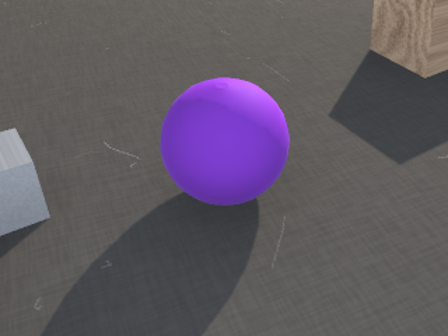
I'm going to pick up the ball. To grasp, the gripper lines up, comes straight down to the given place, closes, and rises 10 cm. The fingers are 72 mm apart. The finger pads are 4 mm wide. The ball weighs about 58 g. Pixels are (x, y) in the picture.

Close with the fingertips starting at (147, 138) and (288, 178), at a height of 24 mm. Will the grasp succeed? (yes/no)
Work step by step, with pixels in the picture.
Way in: clear.
The fingers overlap it by 32 mm from their tips.
Width at the pads: 55 mm
Once gripped, the pads press on it about 20° from head-on.
Weight: about 58 g
Center of mass: (225, 141), 8 mm horizontally from the middle of where it's gripped
The pads can hold that.
Answer: yes
